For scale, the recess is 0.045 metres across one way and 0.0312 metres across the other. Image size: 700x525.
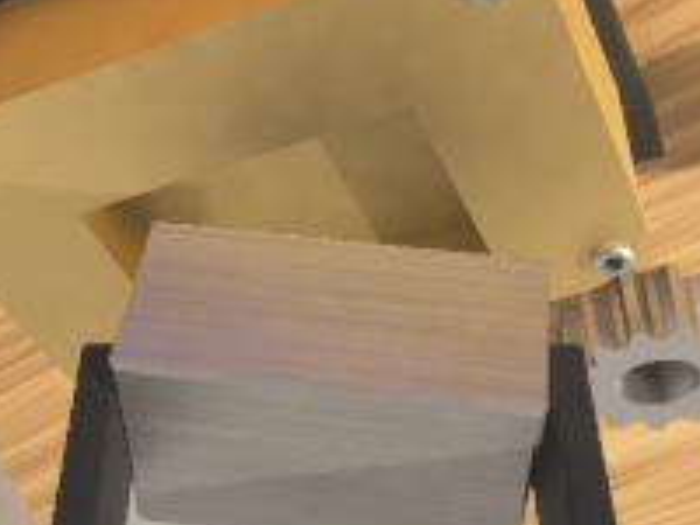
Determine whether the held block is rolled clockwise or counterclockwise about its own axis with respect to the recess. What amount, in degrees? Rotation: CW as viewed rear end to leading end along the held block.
25° clockwise
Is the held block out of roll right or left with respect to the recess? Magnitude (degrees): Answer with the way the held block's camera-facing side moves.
25° right
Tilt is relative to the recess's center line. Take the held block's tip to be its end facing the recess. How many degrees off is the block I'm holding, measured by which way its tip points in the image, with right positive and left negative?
6°
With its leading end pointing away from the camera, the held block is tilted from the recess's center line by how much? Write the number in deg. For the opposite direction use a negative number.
-1
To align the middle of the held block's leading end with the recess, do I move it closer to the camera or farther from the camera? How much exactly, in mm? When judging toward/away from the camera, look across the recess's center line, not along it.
3.1 mm farther
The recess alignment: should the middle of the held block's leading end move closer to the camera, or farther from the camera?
farther
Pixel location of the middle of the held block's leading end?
(347, 322)
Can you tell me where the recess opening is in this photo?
(293, 246)
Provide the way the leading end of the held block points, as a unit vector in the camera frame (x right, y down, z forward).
[0.14, -0.70, 0.70]
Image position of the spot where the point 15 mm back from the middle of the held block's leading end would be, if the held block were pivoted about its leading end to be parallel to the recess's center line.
(344, 429)
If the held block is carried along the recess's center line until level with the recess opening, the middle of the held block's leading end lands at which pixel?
(349, 232)
